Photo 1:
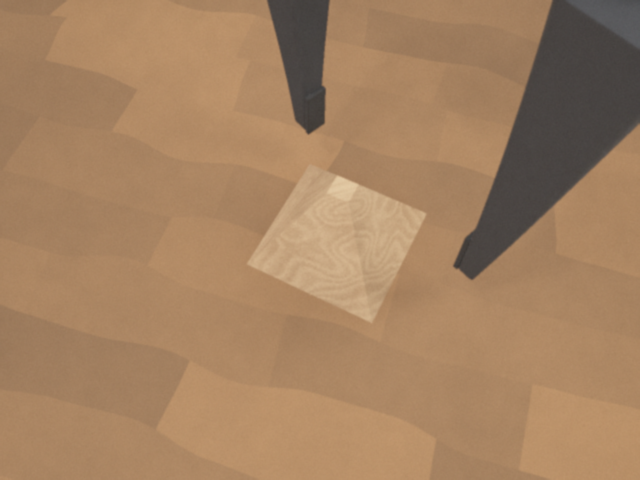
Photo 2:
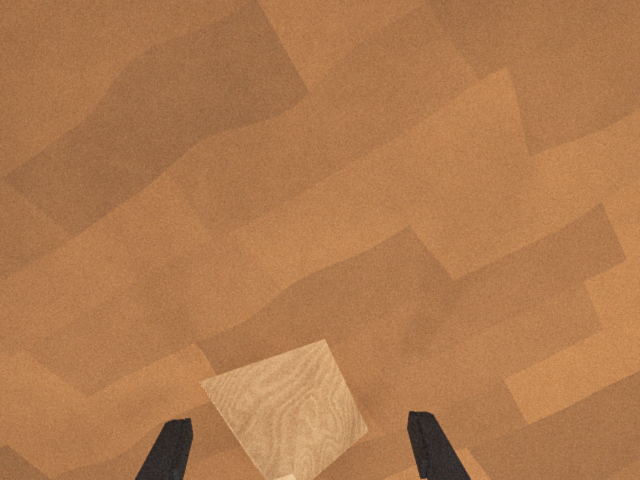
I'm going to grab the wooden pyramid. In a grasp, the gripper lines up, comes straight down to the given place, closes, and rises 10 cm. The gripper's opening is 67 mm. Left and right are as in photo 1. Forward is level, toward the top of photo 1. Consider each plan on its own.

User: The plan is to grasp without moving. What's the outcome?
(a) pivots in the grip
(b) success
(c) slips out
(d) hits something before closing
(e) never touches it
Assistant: c

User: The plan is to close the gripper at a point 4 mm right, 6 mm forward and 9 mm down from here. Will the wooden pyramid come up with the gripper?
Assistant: No
